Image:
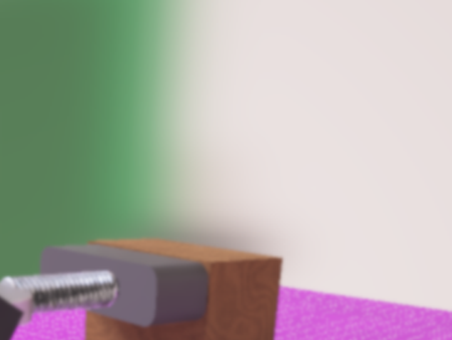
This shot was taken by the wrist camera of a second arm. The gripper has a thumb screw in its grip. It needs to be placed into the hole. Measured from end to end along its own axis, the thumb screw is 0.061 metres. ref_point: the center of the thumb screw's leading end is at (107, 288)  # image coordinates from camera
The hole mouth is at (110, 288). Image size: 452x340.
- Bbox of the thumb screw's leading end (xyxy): [96, 271, 118, 306]
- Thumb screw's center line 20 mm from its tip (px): (47, 293)
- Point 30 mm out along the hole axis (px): (43, 293)
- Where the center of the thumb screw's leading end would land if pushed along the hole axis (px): (230, 278)
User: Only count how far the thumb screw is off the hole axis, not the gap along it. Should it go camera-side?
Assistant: No.
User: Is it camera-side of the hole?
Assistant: Yes.
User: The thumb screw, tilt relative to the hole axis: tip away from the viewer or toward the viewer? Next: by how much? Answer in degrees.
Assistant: 0°
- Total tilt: 0°
